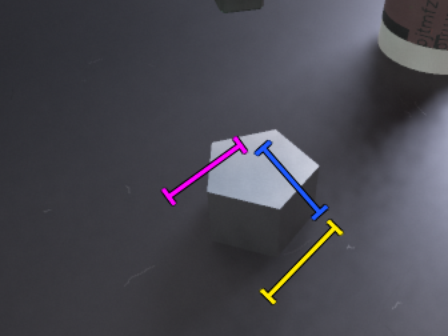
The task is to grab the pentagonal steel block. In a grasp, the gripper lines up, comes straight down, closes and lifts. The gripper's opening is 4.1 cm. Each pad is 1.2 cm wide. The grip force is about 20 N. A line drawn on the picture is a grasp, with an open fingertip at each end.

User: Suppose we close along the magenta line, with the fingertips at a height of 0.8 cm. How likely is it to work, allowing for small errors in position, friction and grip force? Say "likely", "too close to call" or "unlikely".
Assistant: unlikely
